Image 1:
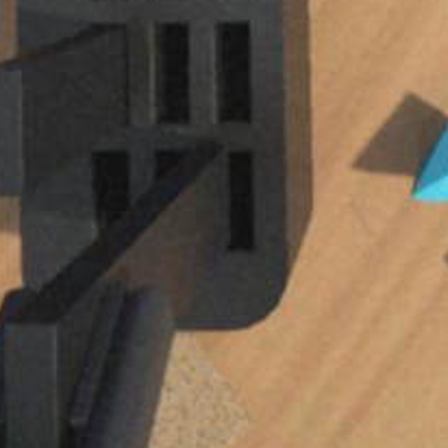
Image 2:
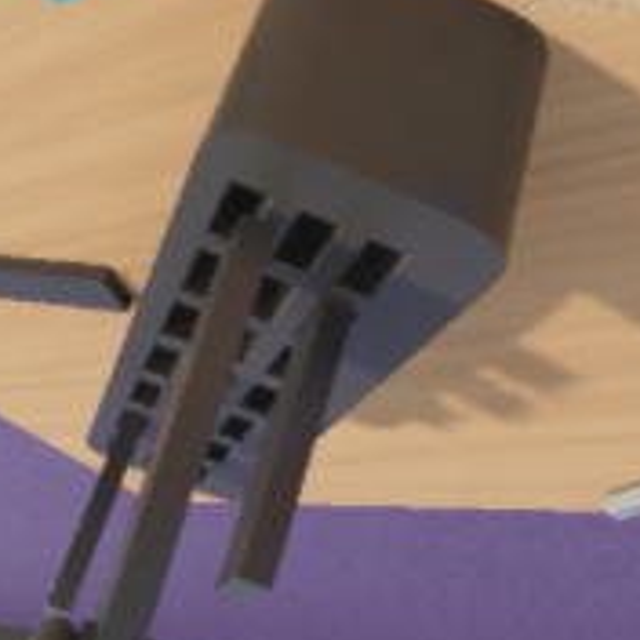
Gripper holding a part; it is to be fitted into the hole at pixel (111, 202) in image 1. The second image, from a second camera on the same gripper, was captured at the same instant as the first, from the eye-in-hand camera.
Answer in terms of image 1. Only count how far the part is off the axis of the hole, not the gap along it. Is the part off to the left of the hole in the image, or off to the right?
It's off to the right.
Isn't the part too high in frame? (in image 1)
Yes
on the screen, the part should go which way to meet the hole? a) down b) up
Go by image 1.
a
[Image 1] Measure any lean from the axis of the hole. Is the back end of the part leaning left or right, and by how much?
Left, 1.9°
